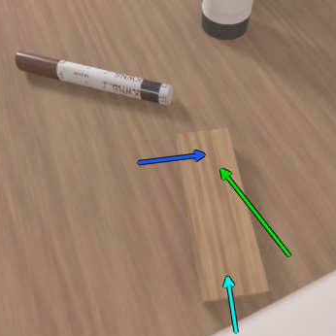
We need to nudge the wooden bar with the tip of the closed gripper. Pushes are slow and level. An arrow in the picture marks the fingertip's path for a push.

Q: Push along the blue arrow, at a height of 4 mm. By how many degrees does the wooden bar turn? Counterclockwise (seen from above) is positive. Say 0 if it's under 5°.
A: -18
